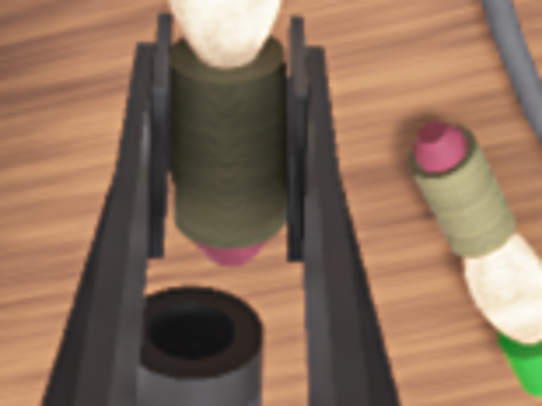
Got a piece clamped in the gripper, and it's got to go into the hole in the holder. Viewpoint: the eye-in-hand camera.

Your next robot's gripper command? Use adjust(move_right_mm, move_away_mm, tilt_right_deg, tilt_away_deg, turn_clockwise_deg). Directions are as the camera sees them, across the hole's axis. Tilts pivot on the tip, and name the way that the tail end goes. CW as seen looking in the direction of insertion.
adjust(-4.9, -2.1, 2, -1, 0)
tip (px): [231, 251]
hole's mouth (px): [191, 330]
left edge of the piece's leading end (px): [206, 252]
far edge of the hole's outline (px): [192, 303]
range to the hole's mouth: 22.5 cm
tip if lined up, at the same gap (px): [192, 261]
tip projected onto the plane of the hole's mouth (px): [229, 321]
